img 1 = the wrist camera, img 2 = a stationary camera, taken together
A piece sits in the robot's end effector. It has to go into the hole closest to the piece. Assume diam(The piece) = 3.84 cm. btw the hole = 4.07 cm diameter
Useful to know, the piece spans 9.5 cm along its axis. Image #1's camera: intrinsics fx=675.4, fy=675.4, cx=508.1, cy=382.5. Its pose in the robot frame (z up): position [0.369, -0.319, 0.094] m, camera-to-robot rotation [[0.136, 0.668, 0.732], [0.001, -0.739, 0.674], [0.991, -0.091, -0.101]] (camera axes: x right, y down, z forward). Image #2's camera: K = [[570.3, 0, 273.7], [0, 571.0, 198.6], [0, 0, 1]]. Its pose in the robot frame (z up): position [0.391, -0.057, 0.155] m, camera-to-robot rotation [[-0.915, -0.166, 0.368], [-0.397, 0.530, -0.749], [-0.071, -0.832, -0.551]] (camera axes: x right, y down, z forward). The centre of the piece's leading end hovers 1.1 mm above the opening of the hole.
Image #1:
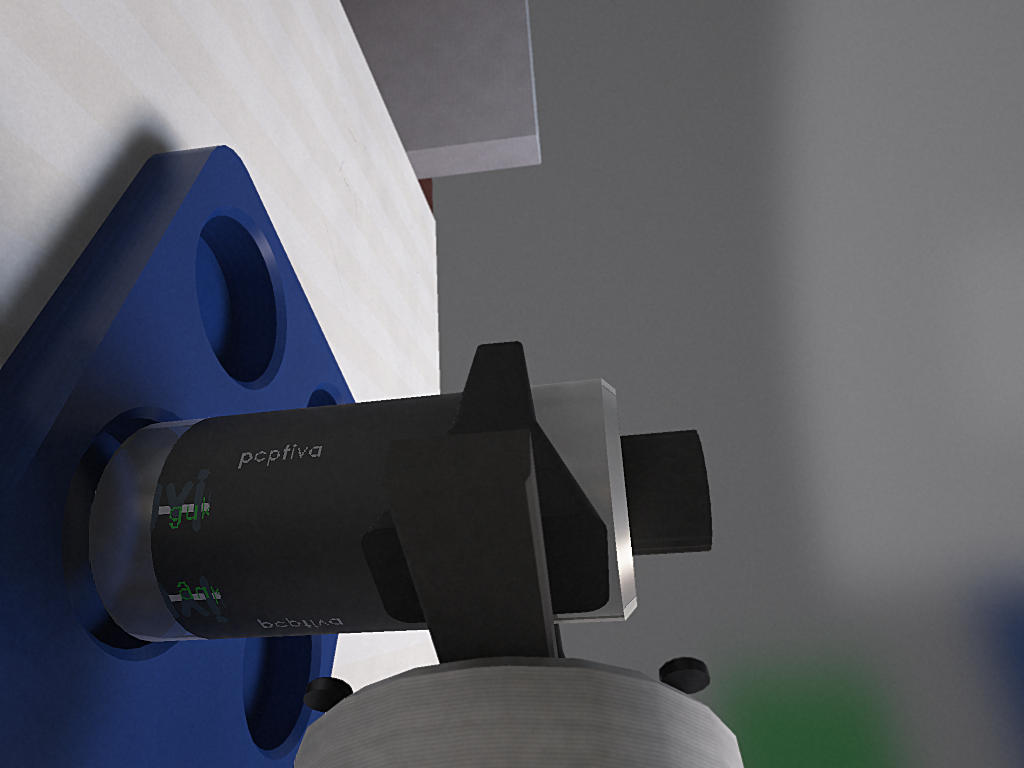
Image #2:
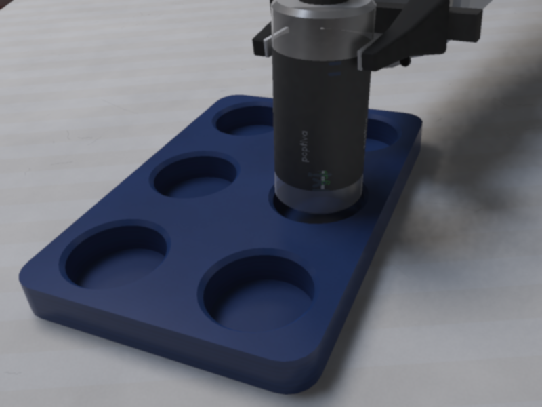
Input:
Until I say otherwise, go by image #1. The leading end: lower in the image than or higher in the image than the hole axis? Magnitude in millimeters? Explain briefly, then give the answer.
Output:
Leading end at (160, 528), hole at (155, 528)
Gap along the axis ≈ 1.1 mm
Pushed straight in, it lands at (155, 529)
Its miss has a component of 0.6 px down in the image
Scale that way ≈ 5.63 px/mm
Offset = 0.6 / 5.63 = 0.1 mm
=> lower, 0.1 mm
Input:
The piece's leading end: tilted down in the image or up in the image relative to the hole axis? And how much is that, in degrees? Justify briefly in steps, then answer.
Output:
Leading end at (160, 528)
50 mm back along its center line: (427, 509)
If it were straight, that would be at (431, 509)
The difference has a component of 0.1 px down in the image
At about 5.92 px/mm, that's 0.1 / 5.92 = 0.0 mm
Its back end leans asin(0.0 / 50) = 0° that way
=> 0 degrees
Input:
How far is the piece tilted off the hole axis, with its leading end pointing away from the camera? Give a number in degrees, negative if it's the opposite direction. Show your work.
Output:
Leading end at (160, 528)
50 mm back along its center line: (427, 509)
If it were straight, that would be at (431, 509)
The difference has a component of 3.6 px toward the camera
At about 1.34 px/mm, that's 3.6 / 1.34 = 2.7 mm
Its back end leans asin(2.7 / 50) = 3° that way, so its leading end points away from the camera
=> 3
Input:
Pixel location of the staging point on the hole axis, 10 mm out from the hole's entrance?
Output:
(207, 524)
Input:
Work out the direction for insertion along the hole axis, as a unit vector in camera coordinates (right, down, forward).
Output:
[-0.99, 0.09, 0.10]
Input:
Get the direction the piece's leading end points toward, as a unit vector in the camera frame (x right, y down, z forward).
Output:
[-0.98, 0.10, 0.15]
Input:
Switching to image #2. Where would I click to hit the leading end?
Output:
(318, 192)
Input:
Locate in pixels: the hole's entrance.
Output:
(318, 194)
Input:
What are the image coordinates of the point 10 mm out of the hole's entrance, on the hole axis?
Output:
(317, 175)
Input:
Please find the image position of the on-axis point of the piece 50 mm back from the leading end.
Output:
(321, 85)
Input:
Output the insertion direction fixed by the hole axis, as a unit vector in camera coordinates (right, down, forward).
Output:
[0.07, 0.83, 0.55]
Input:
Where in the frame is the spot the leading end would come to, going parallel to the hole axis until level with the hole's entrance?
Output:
(318, 194)
